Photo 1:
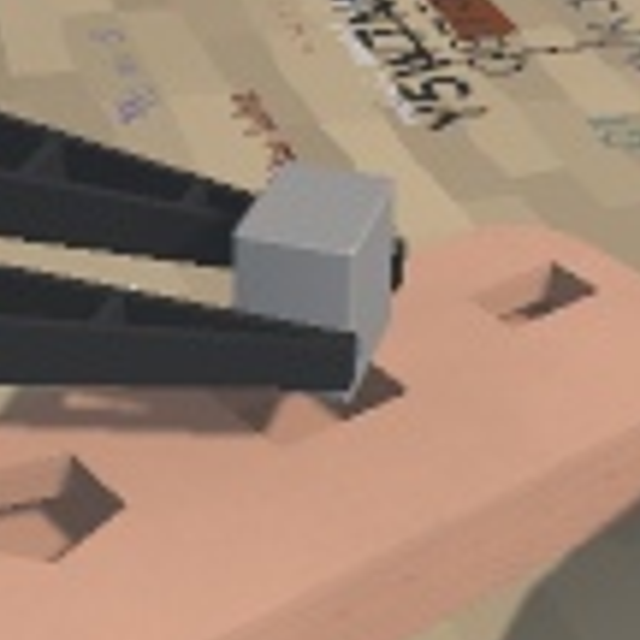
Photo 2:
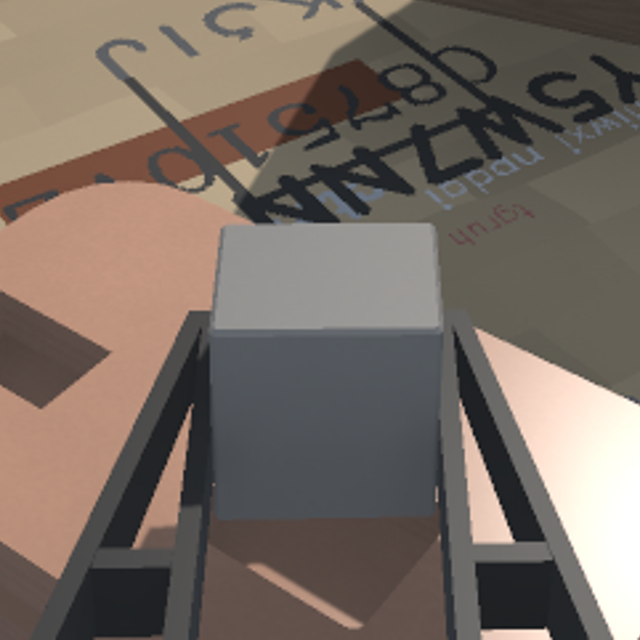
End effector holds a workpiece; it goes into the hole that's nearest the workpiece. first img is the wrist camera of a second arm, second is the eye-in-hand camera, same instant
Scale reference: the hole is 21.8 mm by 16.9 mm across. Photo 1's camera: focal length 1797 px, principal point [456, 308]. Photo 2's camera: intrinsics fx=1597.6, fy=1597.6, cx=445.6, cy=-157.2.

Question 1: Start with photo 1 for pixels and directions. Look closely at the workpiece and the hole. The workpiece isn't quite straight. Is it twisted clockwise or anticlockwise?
anticlockwise

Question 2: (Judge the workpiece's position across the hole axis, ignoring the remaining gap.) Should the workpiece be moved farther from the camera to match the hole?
Yes

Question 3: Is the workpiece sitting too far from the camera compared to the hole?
No

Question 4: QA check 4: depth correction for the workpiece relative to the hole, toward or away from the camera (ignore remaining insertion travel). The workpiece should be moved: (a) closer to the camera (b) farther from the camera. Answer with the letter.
b

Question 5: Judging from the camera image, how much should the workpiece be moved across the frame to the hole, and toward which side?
1 mm toward the left

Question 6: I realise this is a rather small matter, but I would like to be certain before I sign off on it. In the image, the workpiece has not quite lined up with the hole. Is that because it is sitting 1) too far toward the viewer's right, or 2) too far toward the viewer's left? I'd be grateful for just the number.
1
